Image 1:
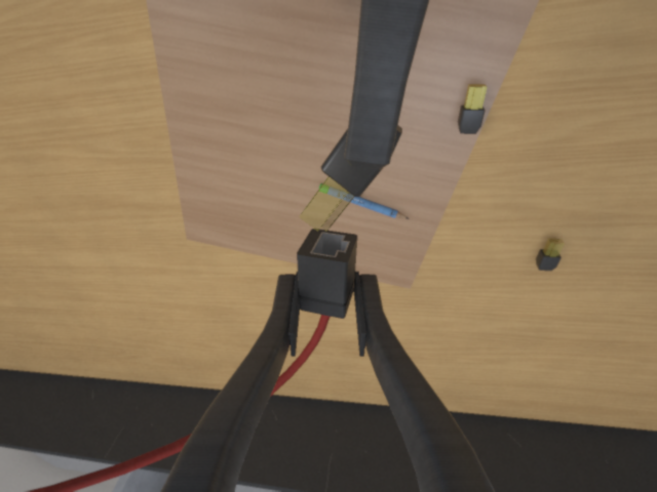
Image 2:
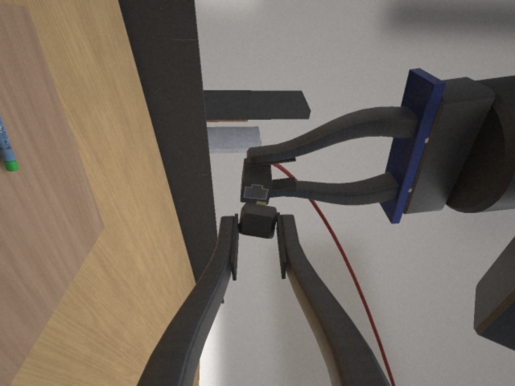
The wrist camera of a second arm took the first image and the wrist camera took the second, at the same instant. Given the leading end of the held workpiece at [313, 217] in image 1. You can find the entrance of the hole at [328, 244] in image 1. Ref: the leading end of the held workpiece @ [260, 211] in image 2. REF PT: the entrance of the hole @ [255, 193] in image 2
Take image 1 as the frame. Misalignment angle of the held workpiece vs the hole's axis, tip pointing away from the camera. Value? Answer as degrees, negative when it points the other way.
1
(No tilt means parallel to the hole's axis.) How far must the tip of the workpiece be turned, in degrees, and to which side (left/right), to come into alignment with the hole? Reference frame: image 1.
34 degrees, right
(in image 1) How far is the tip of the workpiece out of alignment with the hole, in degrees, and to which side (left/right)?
34 degrees, left
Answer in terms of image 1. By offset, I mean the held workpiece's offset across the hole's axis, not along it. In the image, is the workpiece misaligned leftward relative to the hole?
Yes
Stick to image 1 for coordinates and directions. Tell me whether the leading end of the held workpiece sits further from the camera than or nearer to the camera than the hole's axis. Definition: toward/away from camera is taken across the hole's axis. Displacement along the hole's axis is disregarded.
nearer
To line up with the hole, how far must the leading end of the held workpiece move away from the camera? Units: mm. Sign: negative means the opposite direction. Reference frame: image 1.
1.8
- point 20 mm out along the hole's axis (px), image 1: [329, 183]
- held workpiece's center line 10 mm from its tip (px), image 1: [332, 191]
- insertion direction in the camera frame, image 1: [-0.01, 0.84, 0.55]
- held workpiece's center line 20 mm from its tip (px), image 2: [258, 219]
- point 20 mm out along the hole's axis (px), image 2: [255, 219]
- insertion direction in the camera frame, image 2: [0.00, -0.64, 0.76]
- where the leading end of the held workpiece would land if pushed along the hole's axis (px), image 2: [260, 199]
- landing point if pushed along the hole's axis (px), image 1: [313, 247]
